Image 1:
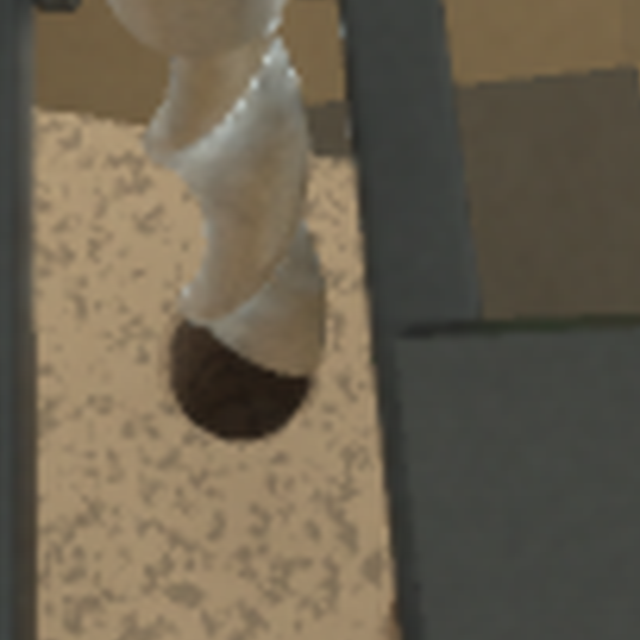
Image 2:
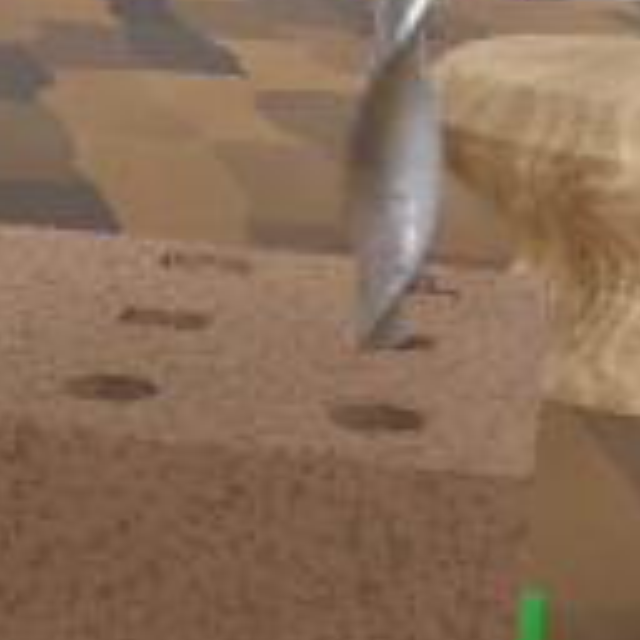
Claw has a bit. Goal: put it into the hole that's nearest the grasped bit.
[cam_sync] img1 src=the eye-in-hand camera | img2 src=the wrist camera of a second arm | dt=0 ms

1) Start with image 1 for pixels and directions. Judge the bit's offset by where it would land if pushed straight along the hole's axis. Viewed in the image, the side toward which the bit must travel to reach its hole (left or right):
Left
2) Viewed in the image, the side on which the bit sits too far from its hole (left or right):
Right
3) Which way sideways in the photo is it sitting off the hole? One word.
right
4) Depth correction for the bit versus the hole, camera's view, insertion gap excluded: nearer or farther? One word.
farther
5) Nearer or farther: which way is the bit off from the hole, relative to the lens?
Nearer
